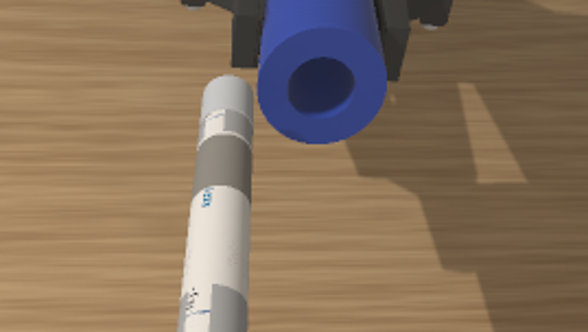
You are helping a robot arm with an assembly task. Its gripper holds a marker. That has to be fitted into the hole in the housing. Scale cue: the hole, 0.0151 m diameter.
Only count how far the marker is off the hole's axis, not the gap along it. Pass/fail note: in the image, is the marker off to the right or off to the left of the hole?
Off to the left
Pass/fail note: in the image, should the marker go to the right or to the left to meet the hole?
To the right
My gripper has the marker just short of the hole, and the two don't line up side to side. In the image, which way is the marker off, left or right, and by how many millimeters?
Left, 20.5 mm
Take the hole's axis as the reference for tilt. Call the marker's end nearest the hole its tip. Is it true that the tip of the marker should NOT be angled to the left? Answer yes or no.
yes
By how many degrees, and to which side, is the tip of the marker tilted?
2° to the left
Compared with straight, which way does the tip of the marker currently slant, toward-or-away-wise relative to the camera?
Toward the camera
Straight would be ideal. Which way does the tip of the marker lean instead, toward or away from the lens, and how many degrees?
Toward the lens, 6°
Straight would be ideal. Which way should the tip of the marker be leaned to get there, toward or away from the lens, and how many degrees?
Away from the lens, 6°
